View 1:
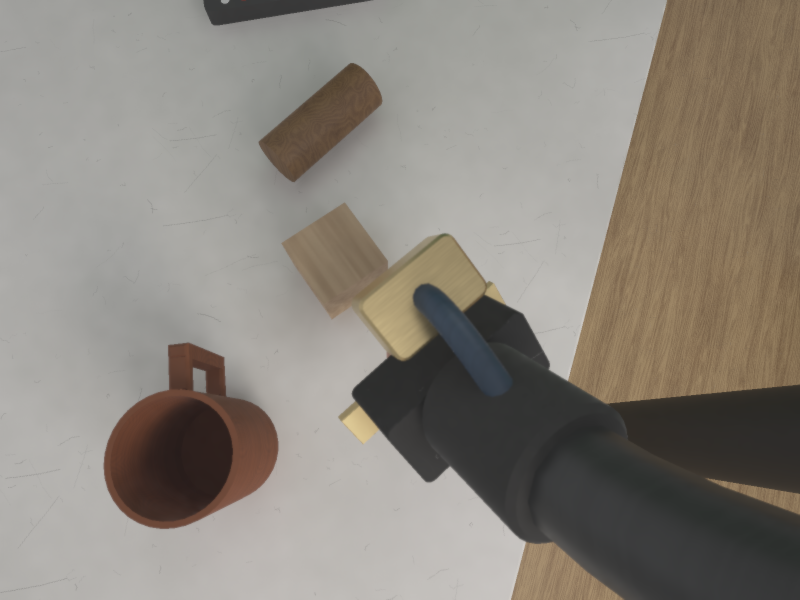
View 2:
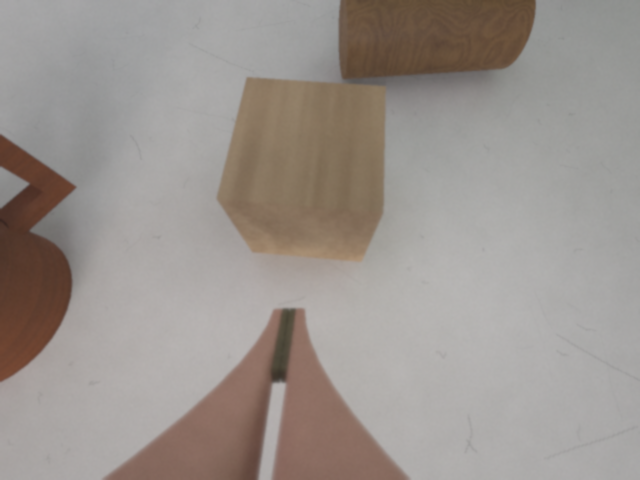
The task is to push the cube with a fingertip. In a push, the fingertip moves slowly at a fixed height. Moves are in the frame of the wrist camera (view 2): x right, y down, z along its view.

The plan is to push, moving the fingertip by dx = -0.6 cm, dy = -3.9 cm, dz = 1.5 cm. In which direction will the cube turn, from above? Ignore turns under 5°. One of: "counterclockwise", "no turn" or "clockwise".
clockwise
